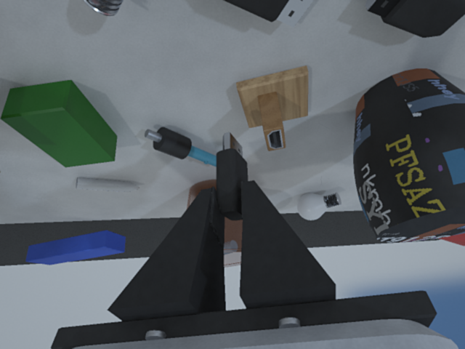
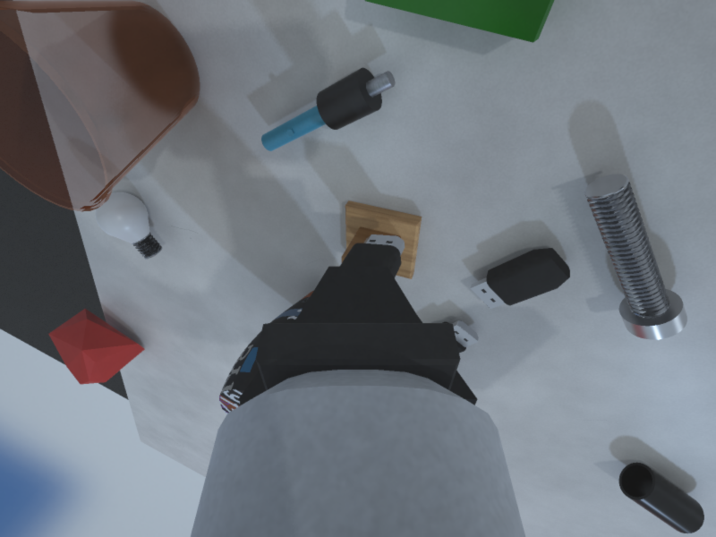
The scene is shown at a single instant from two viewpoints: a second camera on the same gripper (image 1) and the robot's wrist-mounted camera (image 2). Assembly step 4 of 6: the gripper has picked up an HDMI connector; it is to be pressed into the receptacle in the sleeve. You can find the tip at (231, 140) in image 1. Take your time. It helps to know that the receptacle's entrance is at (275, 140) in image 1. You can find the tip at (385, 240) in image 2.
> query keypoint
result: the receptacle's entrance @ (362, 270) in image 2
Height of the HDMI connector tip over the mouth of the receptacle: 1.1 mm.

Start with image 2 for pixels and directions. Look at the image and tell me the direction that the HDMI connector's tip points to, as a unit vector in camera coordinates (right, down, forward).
[0.36, -0.60, 0.71]
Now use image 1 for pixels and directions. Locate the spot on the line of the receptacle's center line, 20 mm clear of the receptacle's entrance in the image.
(282, 177)
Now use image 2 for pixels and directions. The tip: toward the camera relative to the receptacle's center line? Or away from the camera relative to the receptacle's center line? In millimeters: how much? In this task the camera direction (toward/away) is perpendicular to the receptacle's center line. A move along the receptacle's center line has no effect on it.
21.1 mm toward
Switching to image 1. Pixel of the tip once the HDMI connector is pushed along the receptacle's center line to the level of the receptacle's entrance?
(231, 138)
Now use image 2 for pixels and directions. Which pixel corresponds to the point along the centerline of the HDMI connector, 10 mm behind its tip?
(376, 256)
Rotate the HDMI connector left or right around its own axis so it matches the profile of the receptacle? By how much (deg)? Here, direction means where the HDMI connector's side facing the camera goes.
11 degrees right
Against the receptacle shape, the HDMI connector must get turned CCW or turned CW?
CW
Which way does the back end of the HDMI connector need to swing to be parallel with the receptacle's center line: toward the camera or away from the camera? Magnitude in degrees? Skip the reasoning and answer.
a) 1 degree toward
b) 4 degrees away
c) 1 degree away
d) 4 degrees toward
b
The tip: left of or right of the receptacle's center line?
Right
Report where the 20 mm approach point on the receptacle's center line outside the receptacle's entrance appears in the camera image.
(343, 306)
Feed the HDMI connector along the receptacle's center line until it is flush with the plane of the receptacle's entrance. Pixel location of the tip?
(386, 238)
